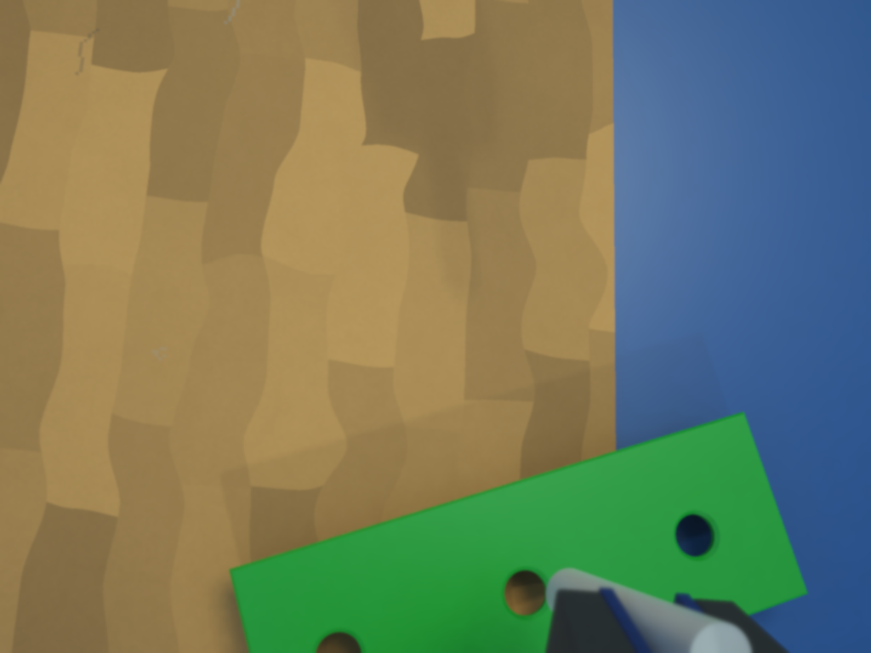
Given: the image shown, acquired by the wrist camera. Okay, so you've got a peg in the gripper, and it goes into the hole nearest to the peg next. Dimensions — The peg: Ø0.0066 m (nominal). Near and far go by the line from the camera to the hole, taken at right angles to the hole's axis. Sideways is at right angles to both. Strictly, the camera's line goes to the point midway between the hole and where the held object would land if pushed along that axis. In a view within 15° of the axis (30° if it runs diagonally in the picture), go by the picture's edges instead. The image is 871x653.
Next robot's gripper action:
Tilt the peg's back end 2° toward the top of the picture and 6° nearer to the camera, pivoting on its tip. Move the peg 1.8 mm toward the bottom of the picture. Then guide it straight in.
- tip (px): (568, 593)
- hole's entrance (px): (526, 593)
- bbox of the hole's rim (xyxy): [505, 570, 548, 616]
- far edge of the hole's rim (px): (547, 600)
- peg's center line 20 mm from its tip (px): (642, 625)
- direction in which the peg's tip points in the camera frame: [-0.25, 0.13, 0.96]
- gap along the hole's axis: 20.0 mm
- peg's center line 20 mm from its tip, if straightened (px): (626, 611)
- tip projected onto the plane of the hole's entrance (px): (528, 580)
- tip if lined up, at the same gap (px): (567, 608)
